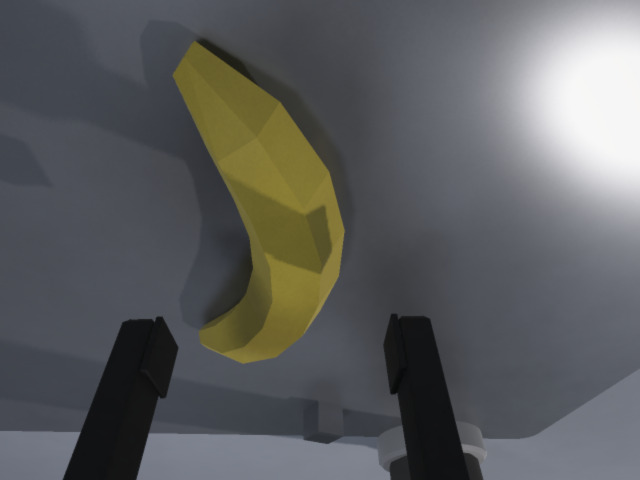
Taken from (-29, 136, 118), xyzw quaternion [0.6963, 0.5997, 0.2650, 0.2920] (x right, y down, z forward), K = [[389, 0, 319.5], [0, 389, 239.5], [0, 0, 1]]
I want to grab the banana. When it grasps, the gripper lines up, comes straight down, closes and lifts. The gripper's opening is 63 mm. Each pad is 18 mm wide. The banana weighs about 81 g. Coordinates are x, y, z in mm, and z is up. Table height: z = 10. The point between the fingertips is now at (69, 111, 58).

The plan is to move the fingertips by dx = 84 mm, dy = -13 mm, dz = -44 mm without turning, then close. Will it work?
No.

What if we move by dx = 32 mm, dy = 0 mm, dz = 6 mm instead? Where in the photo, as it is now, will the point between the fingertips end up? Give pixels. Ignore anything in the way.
(299, 394)

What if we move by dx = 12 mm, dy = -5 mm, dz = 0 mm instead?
(271, 351)

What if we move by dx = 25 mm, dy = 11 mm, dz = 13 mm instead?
(327, 404)

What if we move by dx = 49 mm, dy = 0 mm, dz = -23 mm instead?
(307, 341)
